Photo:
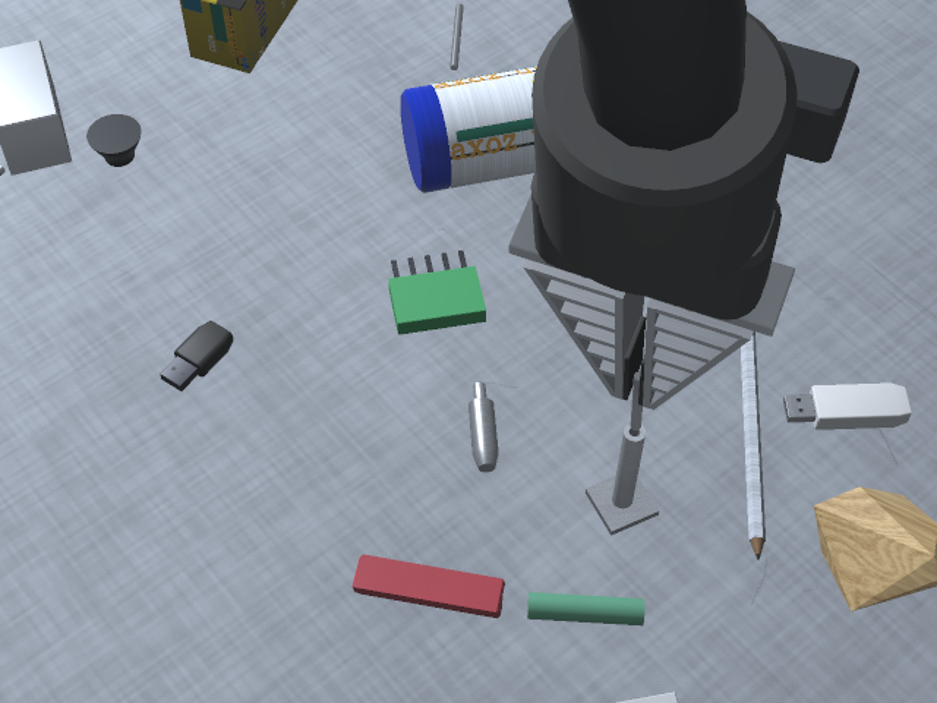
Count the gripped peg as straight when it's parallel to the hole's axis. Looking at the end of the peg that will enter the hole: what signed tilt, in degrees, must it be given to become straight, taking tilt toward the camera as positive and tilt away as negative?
11°

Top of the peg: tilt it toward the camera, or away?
Away

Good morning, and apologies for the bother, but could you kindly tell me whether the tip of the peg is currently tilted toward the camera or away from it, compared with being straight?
Away

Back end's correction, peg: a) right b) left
a

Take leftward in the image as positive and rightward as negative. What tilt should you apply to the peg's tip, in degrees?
2°

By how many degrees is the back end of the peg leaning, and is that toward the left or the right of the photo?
2°, toward the left.
